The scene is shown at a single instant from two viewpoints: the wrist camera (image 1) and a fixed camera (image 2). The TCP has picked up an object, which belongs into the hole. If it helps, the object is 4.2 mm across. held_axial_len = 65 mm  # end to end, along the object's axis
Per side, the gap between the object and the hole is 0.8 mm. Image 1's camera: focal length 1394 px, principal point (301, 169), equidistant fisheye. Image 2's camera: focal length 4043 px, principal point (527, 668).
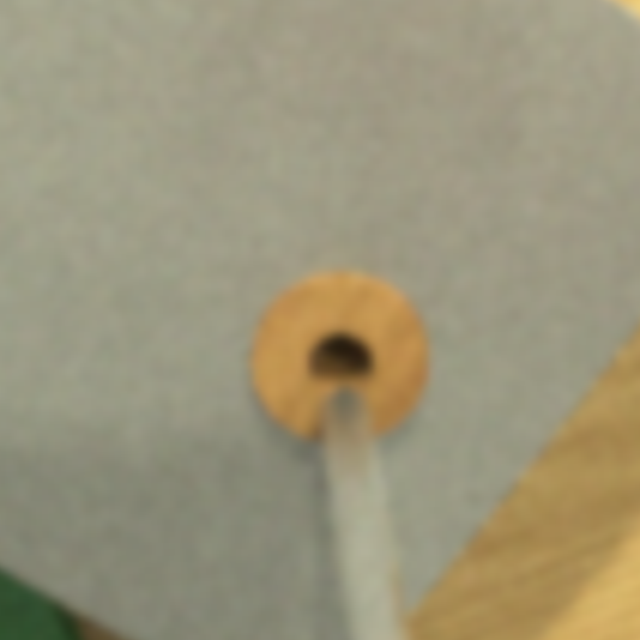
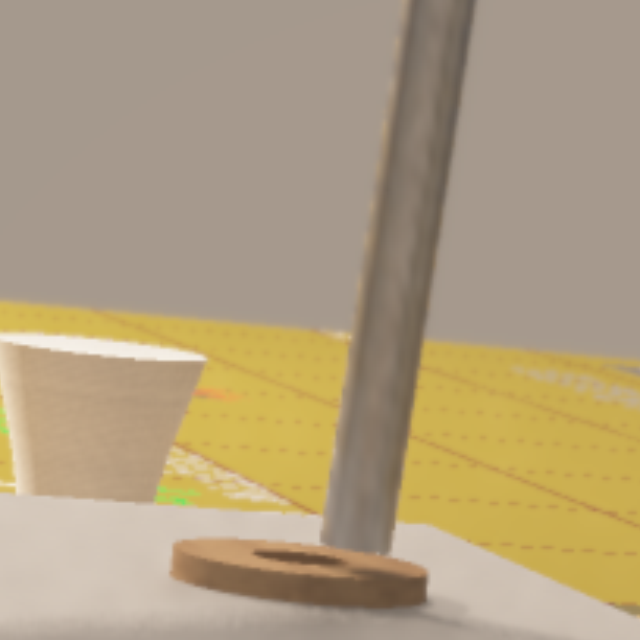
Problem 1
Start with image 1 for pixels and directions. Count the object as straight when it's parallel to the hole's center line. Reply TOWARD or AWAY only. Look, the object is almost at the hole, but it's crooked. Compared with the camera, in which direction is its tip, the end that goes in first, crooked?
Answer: TOWARD
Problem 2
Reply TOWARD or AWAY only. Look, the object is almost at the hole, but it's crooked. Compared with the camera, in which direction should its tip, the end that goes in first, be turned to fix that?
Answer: AWAY
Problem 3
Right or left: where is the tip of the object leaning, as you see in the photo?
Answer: left
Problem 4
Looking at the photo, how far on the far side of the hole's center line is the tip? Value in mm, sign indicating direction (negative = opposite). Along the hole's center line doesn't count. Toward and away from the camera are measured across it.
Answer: 3.7
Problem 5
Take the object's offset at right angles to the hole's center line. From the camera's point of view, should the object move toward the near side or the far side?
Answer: Toward the near side.
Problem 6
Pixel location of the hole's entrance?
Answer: (341, 363)
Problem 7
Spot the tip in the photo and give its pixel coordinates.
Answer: (344, 410)
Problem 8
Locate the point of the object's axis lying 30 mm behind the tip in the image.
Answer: (373, 611)
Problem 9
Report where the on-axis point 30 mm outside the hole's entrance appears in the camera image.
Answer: (353, 542)
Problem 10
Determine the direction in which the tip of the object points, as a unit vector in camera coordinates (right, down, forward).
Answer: [-0.04, -0.28, 0.96]
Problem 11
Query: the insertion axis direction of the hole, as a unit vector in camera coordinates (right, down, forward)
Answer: [0.00, -0.25, 0.97]
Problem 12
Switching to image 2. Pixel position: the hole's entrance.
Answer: (301, 558)
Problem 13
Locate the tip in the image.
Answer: (354, 547)
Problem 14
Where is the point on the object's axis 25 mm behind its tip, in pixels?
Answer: (421, 118)
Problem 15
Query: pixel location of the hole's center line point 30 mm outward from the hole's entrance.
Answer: (355, 42)
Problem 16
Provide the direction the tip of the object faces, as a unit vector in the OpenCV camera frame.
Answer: [-0.16, 0.98, 0.13]
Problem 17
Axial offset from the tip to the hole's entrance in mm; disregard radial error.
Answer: 1.2 mm
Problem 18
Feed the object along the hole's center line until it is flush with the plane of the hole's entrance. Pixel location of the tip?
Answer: (352, 568)
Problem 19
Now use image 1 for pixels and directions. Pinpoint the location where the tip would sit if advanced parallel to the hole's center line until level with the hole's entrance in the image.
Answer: (343, 404)
